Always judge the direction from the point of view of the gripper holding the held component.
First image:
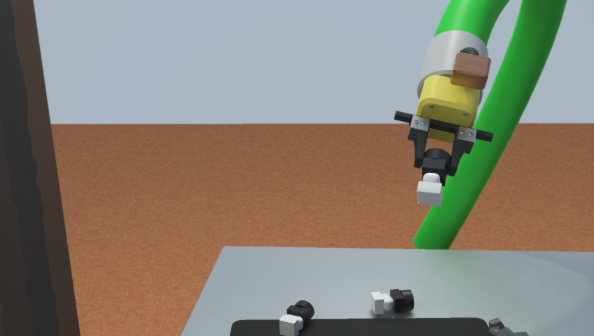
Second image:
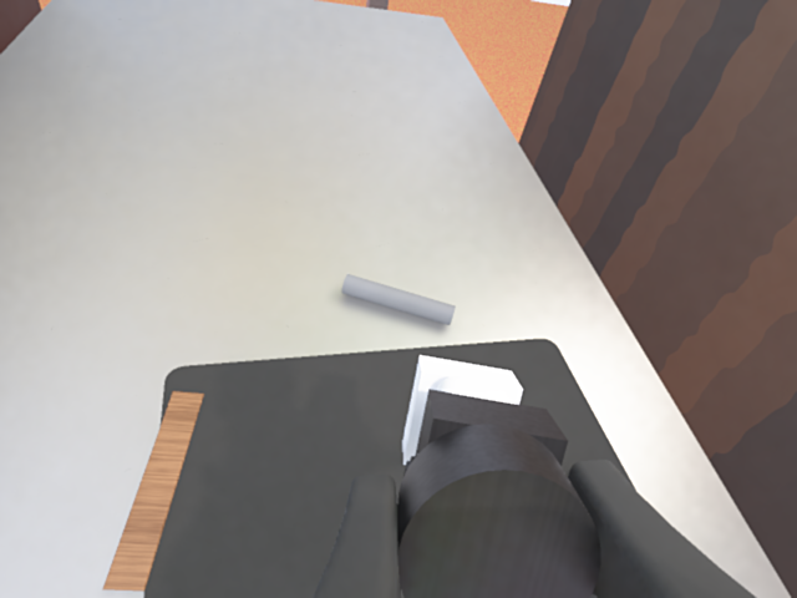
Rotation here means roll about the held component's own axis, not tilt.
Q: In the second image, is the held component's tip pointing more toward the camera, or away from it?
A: Away
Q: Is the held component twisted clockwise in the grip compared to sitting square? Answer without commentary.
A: Yes
